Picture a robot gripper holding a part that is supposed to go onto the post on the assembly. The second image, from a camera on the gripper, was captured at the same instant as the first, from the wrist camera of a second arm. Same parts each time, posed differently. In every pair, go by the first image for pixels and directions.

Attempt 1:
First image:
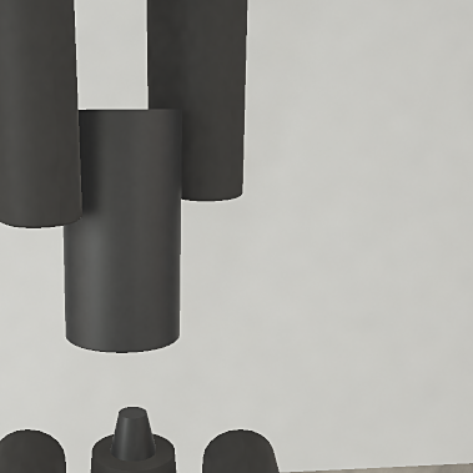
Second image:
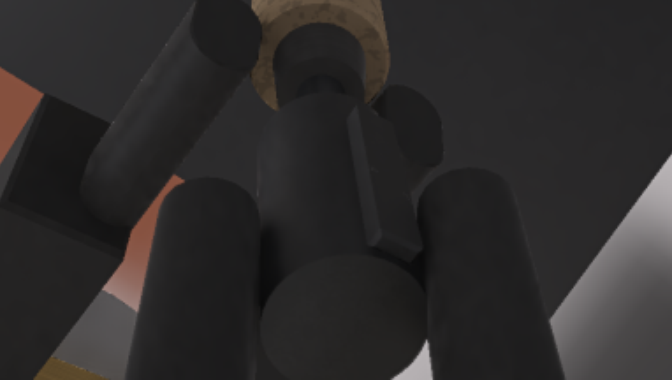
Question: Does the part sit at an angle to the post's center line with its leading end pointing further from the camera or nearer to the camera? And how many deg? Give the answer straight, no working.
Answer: 3 degrees nearer
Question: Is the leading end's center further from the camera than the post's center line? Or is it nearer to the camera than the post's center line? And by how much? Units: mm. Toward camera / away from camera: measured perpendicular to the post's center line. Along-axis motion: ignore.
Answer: 2.3 mm further
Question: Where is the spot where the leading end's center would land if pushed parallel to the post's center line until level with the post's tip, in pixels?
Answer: [123, 406]
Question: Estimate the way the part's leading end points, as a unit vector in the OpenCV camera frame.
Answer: [0.00, 0.98, 0.22]

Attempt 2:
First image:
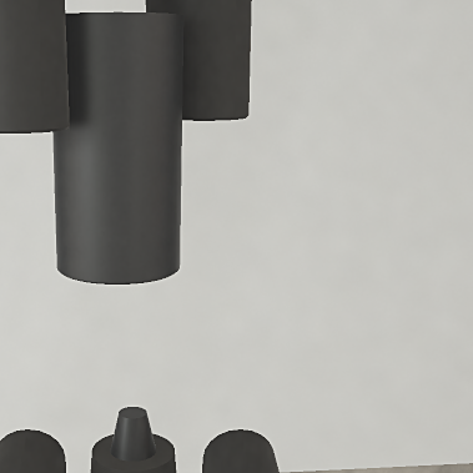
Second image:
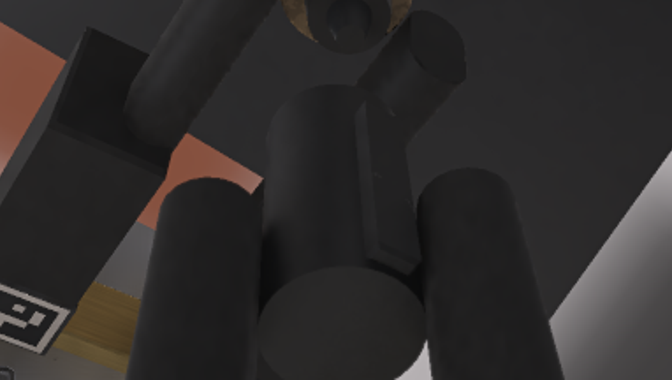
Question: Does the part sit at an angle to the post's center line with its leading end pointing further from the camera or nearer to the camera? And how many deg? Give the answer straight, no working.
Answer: 1 degree further
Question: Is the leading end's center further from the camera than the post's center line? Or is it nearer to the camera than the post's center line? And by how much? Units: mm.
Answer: 3.4 mm nearer
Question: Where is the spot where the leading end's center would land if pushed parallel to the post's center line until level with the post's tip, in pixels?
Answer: [121, 421]
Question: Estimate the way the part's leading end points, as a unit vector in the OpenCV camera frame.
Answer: [0.00, 0.96, 0.28]

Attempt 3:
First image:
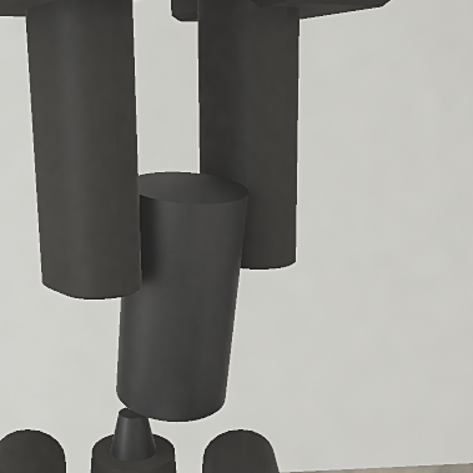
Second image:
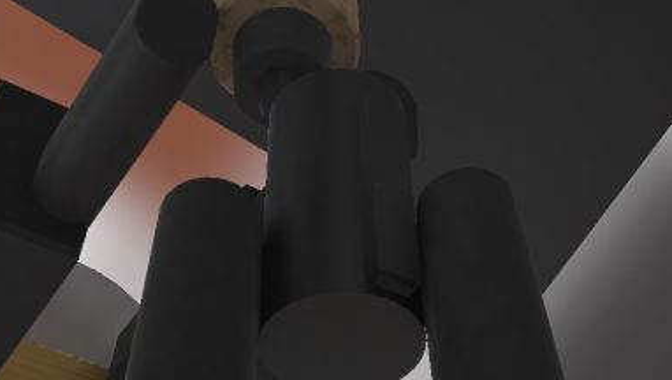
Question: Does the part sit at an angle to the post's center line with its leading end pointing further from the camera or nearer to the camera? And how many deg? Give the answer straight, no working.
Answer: 7 degrees further
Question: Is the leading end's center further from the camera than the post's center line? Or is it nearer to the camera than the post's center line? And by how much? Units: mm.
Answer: 4.6 mm further
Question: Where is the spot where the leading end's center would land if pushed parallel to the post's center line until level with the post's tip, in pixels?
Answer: [170, 400]
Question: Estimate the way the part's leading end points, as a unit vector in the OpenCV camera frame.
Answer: [-0.05, 0.92, 0.38]

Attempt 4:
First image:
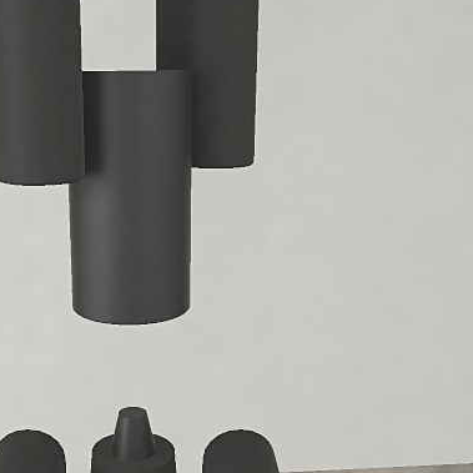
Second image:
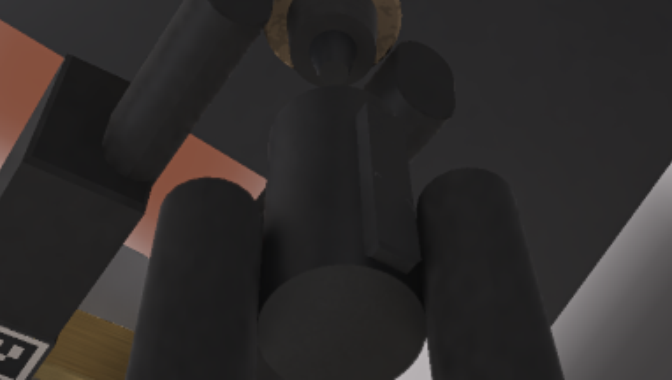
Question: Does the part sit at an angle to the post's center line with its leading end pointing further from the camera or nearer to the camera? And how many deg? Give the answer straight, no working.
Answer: 0 degrees
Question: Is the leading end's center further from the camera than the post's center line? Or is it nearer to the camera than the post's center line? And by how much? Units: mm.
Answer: 0.0 mm
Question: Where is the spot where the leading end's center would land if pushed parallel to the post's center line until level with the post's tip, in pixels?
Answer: [132, 412]
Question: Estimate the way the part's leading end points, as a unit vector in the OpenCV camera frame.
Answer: [0.01, 0.96, 0.27]

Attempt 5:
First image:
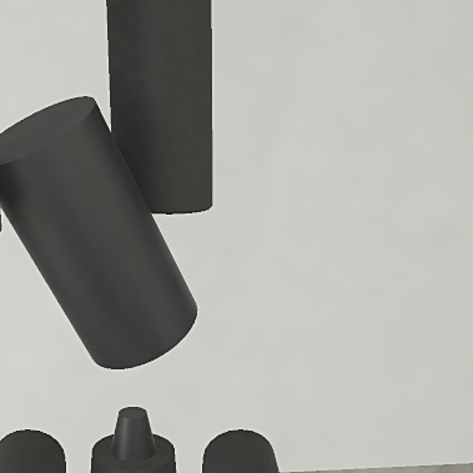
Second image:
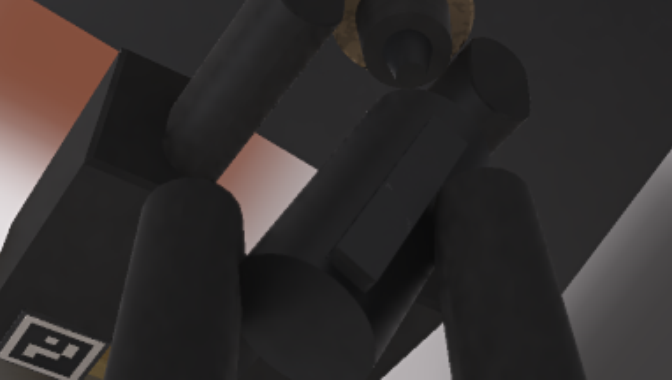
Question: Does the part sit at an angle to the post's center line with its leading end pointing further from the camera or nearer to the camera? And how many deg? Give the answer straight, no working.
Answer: 15 degrees further
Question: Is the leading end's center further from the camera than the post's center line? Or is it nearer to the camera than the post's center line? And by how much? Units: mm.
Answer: 1.2 mm nearer
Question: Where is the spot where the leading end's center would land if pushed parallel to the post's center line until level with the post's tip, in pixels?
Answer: [144, 415]
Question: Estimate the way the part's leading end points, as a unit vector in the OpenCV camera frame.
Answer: [0.42, 0.78, 0.46]
